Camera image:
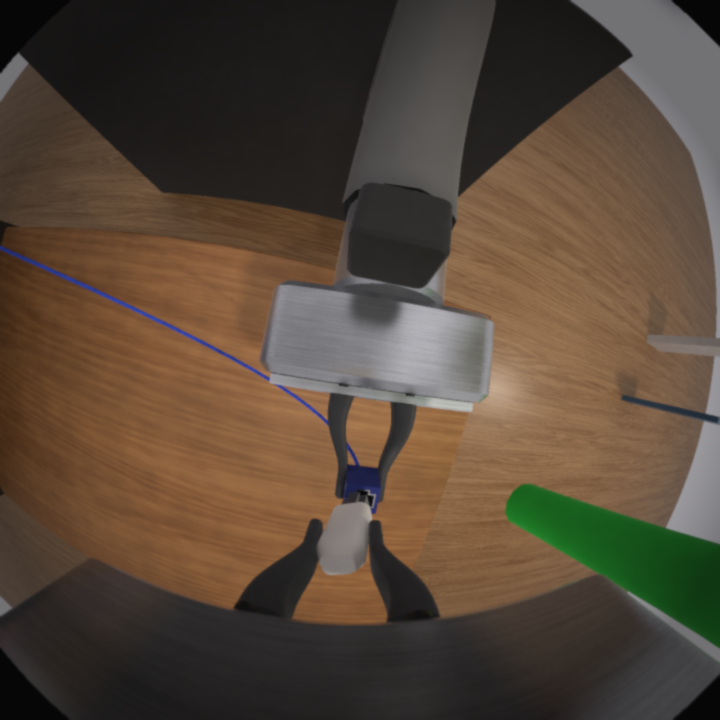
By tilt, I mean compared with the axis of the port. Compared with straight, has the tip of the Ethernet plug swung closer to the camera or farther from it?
farther

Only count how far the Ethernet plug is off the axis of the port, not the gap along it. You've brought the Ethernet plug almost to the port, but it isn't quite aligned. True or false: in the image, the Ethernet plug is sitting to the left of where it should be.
True

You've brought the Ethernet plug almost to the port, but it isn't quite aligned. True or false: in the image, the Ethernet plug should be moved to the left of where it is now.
False

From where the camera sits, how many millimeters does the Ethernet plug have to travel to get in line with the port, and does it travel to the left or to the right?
2 mm, to the right

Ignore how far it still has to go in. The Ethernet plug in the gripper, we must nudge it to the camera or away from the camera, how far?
Away from the camera, 1 mm.

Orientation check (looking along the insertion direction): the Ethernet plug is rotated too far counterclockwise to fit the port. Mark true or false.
True

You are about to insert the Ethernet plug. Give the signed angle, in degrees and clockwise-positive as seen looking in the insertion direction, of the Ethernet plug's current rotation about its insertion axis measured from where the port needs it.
-21°

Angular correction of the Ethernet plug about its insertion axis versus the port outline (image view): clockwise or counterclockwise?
clockwise

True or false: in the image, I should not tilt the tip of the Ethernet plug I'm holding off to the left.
False

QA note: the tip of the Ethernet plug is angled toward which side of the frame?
Right

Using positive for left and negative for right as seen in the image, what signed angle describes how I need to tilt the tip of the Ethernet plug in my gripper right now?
7°
